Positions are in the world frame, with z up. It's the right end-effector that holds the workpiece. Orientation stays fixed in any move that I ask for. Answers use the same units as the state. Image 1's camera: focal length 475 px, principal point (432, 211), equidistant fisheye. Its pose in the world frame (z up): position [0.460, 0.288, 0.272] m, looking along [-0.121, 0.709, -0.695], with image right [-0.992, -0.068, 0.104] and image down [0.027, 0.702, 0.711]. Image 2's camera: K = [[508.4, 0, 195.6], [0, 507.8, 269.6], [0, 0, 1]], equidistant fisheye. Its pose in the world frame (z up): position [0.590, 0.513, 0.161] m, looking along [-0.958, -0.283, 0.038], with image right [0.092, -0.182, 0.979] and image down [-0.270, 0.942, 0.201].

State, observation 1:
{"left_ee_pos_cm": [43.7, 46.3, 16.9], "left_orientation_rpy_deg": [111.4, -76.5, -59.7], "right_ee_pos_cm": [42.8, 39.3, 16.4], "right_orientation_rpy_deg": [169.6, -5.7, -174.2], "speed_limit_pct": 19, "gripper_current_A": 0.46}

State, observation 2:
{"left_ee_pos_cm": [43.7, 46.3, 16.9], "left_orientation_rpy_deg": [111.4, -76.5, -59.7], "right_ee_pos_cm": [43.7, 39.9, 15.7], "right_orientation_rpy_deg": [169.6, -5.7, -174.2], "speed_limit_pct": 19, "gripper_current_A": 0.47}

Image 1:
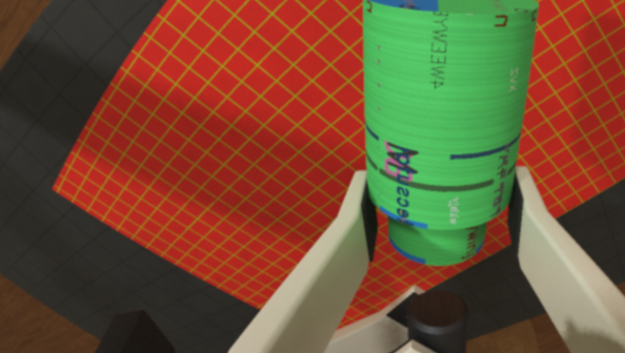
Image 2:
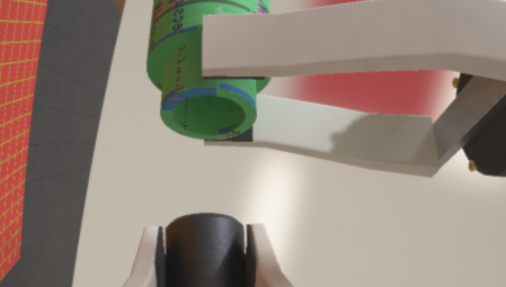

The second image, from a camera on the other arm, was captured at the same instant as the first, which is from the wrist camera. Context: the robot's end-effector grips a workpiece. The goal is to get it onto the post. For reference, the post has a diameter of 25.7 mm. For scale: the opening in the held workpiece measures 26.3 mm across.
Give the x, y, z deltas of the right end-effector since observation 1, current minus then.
[0.9, 0.6, -0.7]

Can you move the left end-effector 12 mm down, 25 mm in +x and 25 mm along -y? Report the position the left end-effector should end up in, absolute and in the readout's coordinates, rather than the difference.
[46.2, 43.8, 15.7]

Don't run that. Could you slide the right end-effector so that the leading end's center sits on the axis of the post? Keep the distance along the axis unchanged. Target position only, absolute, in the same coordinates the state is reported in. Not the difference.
[43.6, 39.9, 15.5]
